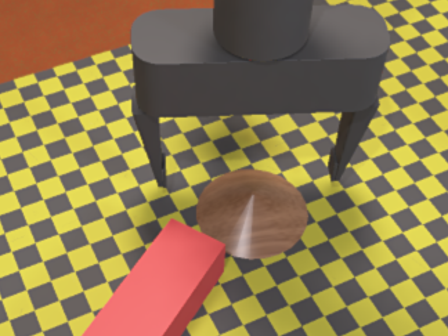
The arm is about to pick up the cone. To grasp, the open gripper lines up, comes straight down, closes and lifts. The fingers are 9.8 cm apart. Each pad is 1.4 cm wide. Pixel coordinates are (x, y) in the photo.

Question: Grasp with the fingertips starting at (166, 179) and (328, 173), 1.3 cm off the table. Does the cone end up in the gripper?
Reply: No.
